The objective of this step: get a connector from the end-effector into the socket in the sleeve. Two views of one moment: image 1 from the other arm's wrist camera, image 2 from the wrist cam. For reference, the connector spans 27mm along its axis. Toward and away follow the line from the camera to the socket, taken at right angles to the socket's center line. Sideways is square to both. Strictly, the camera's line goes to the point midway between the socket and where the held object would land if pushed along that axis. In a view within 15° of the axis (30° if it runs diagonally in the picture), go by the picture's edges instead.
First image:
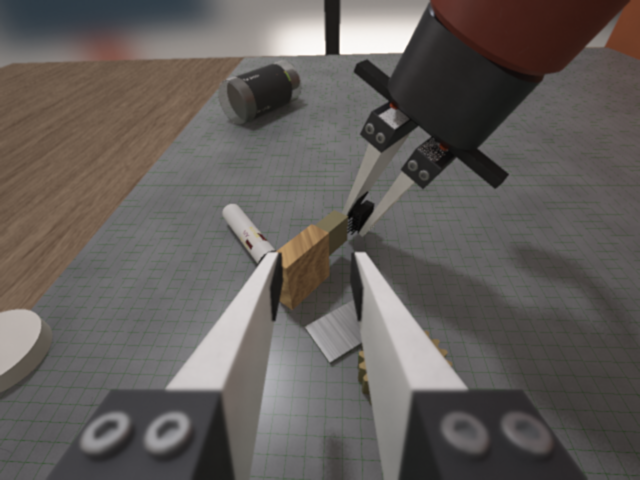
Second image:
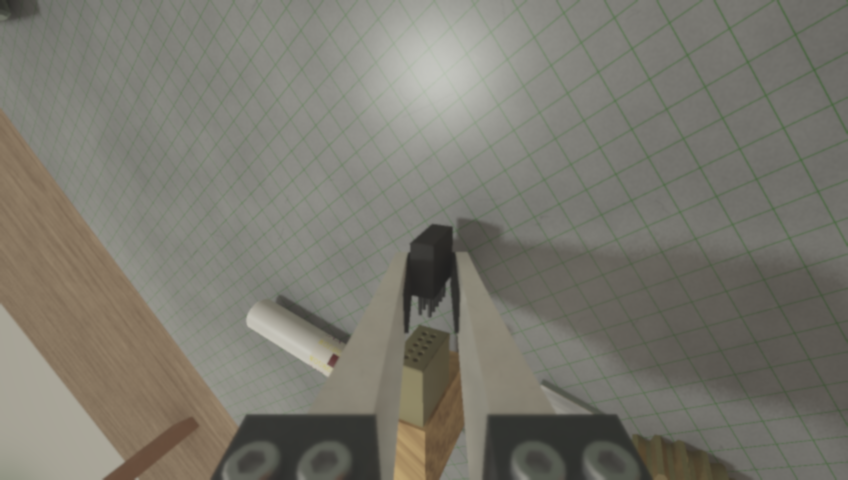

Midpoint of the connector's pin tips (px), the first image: (350, 227)
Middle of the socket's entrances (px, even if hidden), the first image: (341, 225)
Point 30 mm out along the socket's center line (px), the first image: (363, 206)
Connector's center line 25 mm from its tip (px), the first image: (367, 211)
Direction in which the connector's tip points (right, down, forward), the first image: [-0.65, 0.54, -0.54]
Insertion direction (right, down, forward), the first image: [-0.65, 0.54, -0.54]
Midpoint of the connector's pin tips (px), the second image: (432, 305)
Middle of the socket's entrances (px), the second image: (420, 345)
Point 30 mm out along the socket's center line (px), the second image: (419, 268)
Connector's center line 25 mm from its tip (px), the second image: (432, 240)
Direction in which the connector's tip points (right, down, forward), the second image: [0.00, 0.92, 0.40]
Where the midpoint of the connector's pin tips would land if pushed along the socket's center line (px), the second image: (432, 331)
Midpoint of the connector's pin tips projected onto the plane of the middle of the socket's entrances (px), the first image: (341, 234)
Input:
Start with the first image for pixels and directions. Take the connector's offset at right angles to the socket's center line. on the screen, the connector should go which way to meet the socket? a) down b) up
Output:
b
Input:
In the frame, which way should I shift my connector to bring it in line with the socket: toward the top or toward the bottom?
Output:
top
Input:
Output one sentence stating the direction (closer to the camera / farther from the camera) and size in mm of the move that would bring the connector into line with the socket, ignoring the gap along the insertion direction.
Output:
Move it 7.3 mm closer to the camera.
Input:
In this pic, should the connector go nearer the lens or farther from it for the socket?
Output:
Nearer
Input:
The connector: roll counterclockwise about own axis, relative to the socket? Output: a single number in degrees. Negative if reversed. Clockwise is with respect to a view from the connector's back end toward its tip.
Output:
3
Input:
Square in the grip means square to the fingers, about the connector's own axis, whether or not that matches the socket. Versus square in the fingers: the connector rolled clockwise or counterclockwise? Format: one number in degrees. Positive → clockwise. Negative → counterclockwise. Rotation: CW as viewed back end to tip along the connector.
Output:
22
